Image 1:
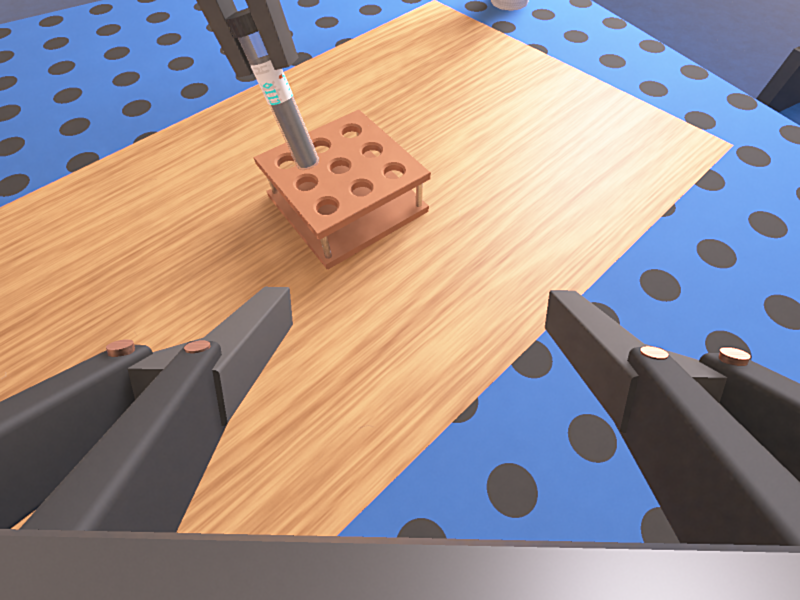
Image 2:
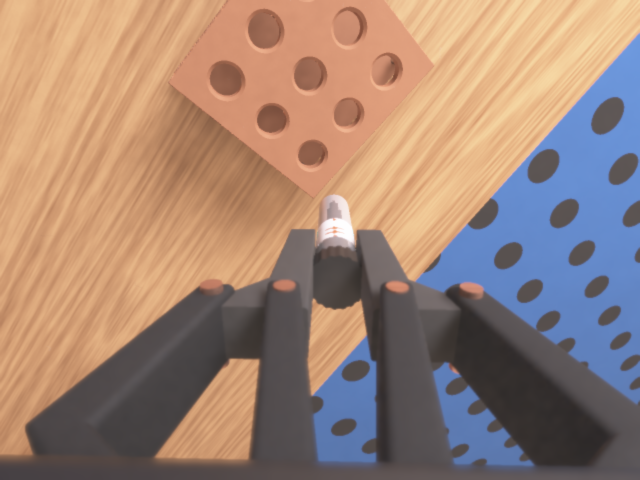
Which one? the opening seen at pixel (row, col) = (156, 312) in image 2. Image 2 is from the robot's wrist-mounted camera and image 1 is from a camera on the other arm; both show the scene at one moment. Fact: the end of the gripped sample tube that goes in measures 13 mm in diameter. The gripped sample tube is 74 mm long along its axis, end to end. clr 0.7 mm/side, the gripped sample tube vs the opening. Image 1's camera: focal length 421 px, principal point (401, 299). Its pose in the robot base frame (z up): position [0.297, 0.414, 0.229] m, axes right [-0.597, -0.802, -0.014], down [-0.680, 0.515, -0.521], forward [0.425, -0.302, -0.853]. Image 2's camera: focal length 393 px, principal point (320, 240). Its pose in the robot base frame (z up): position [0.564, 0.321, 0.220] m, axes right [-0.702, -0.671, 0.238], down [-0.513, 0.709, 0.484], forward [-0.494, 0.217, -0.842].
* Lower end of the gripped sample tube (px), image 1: (308, 164)
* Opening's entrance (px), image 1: (326, 205)
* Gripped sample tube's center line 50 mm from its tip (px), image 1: (267, 70)
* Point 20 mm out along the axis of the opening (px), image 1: (321, 182)
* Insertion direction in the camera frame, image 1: [0.01, 0.52, 0.85]
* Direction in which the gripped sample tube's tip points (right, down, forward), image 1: [0.24, 0.67, 0.70]
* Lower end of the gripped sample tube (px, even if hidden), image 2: (333, 208)
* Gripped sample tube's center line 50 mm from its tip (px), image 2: (335, 249)
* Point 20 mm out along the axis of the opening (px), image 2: (321, 168)
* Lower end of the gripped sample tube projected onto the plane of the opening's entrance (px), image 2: (312, 175)
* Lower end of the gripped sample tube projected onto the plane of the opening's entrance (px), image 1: (322, 217)

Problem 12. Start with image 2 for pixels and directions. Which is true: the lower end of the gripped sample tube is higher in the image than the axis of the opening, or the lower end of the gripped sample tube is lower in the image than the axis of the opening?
Lower

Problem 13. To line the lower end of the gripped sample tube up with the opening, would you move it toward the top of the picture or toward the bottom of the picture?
Up

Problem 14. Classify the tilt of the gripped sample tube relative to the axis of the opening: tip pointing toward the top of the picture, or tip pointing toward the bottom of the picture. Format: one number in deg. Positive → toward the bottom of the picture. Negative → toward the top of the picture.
10

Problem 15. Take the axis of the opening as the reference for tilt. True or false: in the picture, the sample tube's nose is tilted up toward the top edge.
False

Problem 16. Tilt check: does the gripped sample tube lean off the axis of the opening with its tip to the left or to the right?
Right

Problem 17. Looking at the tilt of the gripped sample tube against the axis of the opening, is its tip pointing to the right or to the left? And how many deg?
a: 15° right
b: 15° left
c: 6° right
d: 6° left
a

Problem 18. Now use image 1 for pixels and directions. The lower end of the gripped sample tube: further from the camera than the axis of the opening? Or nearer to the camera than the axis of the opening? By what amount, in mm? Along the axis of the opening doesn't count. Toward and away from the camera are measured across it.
Nearer, 9.5 mm
